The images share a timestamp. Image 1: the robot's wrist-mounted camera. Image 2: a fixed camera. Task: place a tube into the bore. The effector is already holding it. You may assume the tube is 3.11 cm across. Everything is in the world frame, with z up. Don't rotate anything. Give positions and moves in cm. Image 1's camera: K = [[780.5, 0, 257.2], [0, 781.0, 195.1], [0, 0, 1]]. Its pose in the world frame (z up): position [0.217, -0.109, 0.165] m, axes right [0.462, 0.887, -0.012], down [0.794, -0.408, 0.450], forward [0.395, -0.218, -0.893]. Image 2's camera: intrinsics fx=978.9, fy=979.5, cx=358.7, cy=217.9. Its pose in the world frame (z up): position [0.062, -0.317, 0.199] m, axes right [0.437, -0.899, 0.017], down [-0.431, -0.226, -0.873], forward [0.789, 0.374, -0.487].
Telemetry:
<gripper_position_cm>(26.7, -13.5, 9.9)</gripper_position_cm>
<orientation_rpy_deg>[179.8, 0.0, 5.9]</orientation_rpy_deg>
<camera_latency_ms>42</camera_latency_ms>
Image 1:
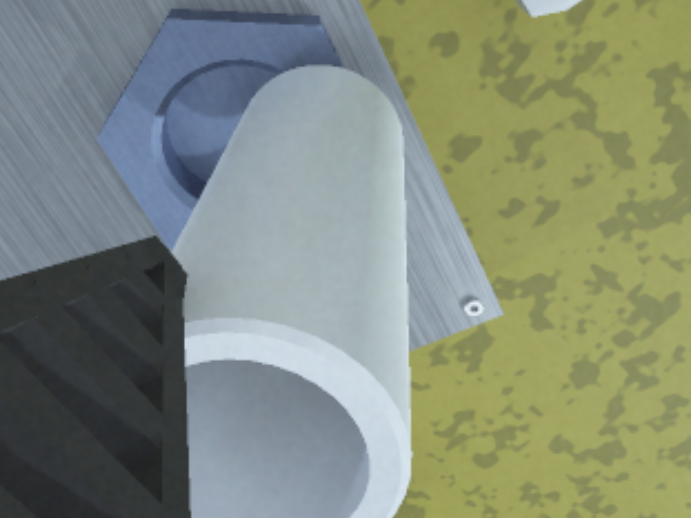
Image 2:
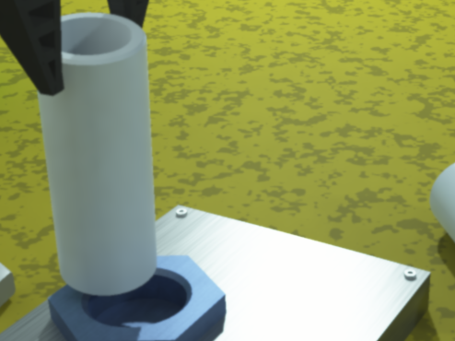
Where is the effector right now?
(26.7, -13.5, 9.9)
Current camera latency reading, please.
42 ms
